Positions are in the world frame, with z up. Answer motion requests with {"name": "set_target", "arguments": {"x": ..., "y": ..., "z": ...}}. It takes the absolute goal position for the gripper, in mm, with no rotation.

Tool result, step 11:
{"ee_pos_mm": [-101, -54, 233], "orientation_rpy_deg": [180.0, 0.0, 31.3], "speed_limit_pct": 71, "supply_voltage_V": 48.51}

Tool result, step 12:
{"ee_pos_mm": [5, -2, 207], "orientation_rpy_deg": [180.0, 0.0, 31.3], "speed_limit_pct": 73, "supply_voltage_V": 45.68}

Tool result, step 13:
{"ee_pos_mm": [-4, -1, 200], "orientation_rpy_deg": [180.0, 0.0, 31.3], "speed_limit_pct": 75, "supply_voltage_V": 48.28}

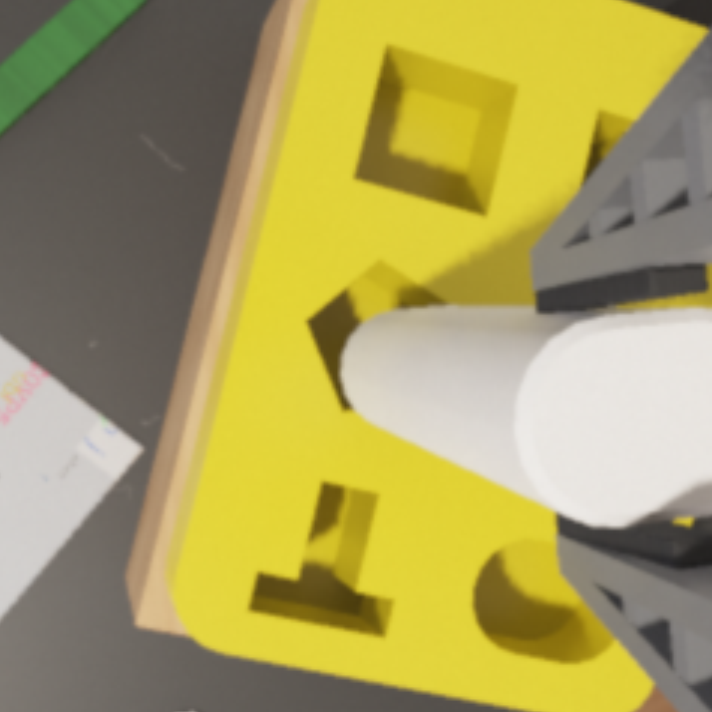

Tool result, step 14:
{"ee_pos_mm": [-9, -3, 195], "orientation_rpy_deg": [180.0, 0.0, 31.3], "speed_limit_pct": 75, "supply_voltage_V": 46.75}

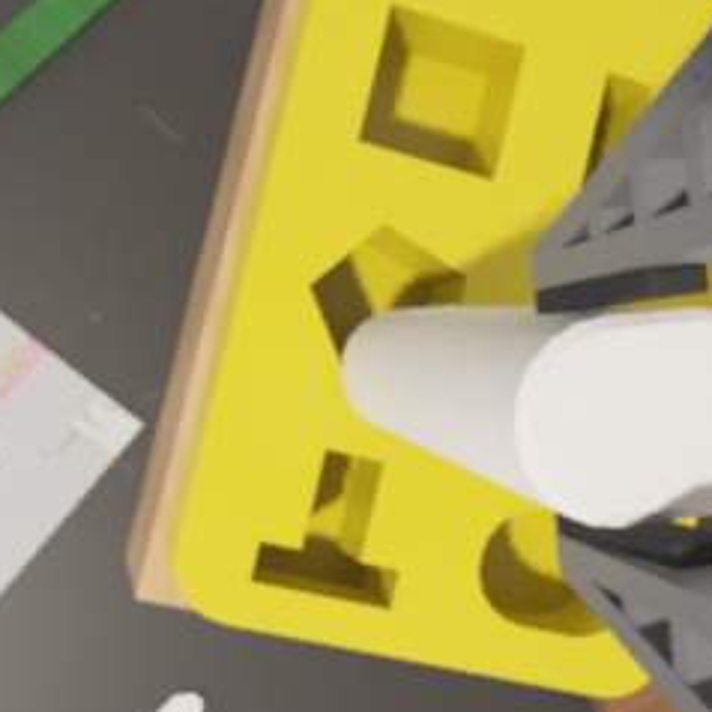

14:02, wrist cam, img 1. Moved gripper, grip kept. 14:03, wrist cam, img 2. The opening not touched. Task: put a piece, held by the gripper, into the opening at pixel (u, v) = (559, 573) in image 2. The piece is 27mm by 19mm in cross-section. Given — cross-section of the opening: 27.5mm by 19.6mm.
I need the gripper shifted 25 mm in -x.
{"name": "set_target", "arguments": {"x": -34, "y": -3, "z": 195}}

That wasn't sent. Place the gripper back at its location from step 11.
{"name": "set_target", "arguments": {"x": -101, "y": -54, "z": 233}}
